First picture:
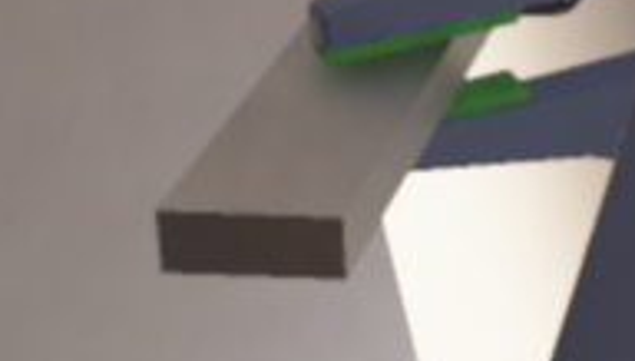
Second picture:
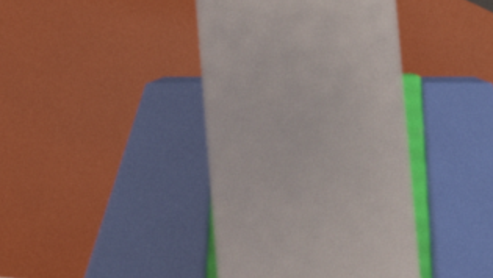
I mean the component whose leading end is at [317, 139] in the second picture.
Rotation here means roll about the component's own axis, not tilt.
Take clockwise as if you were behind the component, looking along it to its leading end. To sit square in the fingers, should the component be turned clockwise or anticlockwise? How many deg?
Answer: clockwise, 5 deg

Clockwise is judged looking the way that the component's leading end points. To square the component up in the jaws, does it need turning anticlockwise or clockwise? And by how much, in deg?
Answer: clockwise, 5 deg
